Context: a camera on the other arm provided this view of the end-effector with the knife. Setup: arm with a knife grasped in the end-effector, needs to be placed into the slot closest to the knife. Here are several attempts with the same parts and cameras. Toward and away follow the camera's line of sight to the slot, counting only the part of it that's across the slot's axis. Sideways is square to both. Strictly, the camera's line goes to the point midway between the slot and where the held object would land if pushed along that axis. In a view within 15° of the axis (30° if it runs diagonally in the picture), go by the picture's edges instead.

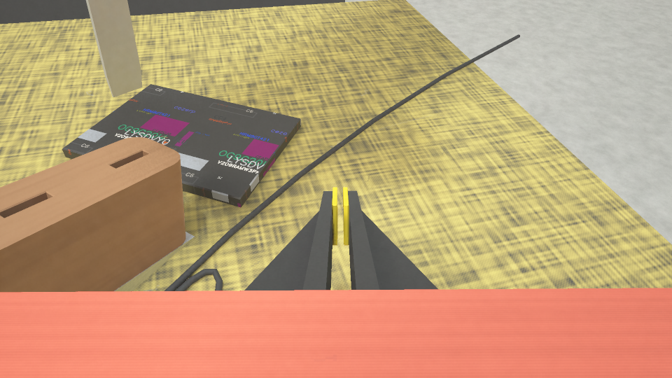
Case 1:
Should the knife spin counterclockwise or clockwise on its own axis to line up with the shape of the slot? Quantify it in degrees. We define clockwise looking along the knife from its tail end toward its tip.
6 deg counterclockwise
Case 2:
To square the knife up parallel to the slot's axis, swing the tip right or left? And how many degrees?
4 deg left
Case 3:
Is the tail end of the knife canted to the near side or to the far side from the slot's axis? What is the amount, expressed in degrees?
3 deg to the near side
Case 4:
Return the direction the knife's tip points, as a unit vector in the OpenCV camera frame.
[-0.08, 0.78, 0.62]
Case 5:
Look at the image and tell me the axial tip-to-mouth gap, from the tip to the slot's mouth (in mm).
28.1

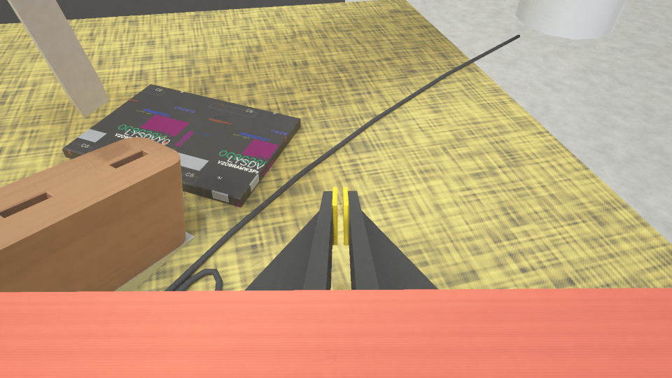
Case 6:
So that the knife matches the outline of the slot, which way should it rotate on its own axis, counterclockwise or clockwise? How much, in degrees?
5 deg clockwise
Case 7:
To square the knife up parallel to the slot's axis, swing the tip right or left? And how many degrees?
18 deg left
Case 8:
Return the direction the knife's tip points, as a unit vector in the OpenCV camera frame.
[0.16, 0.75, 0.65]
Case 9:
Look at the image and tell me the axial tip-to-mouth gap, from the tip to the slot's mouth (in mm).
22.4

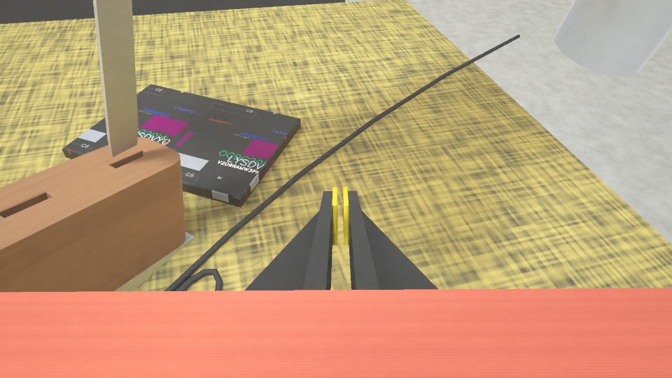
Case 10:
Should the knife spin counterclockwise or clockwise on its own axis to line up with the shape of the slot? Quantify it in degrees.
3 deg clockwise
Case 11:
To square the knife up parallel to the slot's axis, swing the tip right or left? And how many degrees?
3 deg right
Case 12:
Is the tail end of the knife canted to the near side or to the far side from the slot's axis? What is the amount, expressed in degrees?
9 deg to the near side
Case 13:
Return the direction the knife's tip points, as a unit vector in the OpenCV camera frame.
[-0.23, 0.75, 0.62]
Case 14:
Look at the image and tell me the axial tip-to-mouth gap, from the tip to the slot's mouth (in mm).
4.3
